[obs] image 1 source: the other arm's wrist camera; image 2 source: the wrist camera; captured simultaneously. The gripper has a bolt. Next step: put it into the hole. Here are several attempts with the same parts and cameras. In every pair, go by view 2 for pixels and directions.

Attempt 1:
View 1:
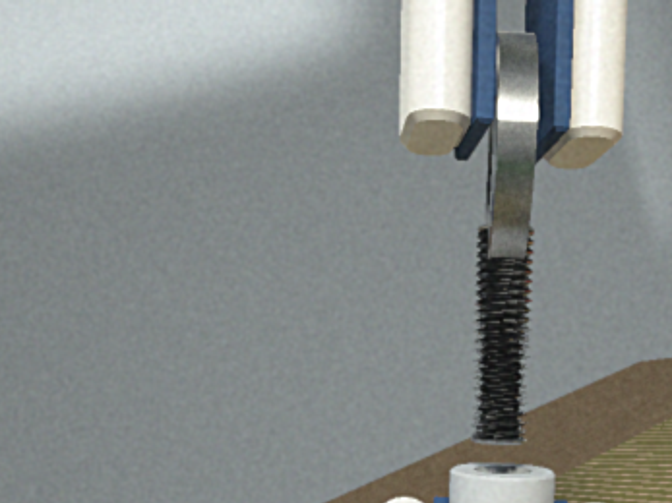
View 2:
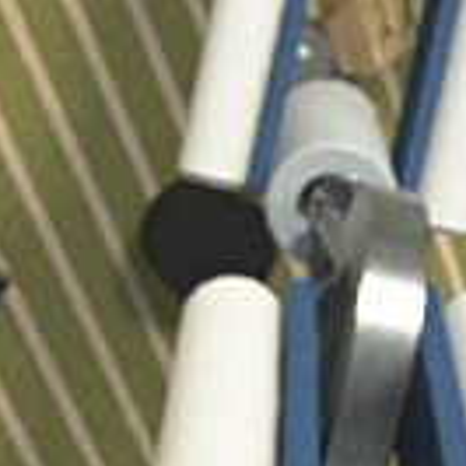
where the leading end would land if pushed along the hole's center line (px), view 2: [342, 197]

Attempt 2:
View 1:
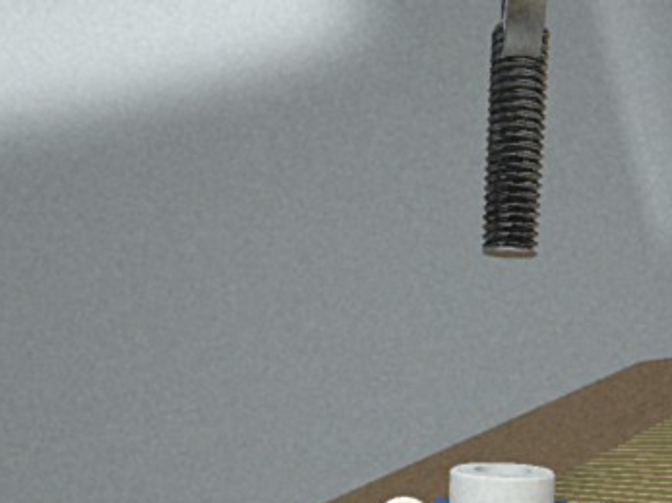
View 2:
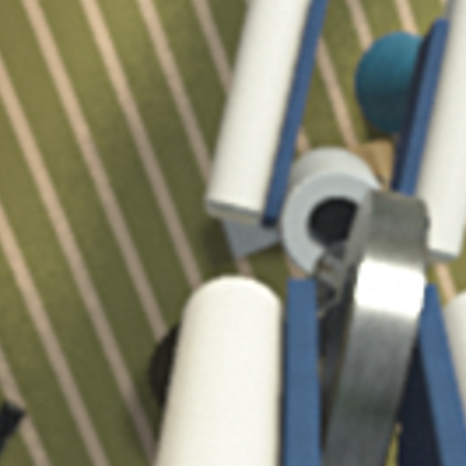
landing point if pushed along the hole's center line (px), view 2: [336, 236]

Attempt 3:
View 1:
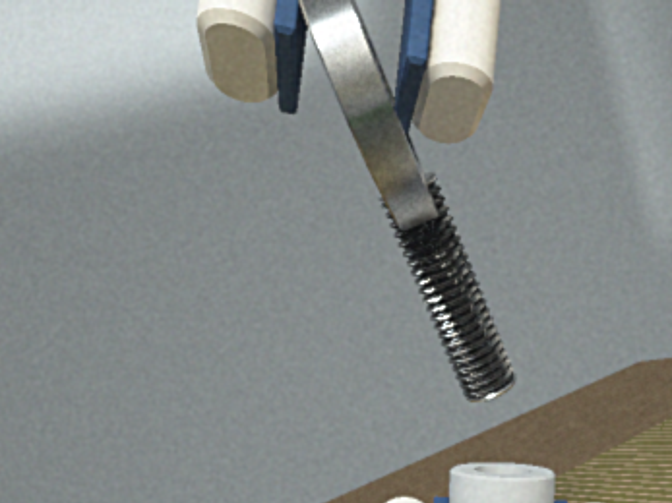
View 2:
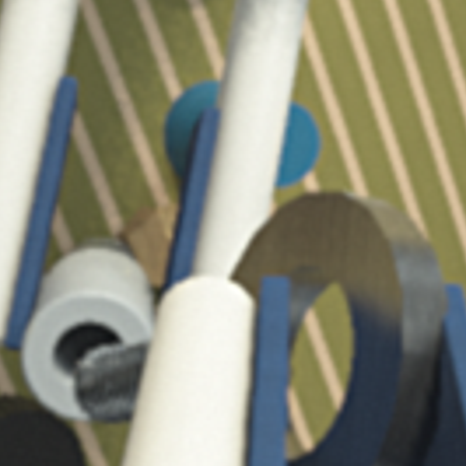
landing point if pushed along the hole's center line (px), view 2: [108, 361]
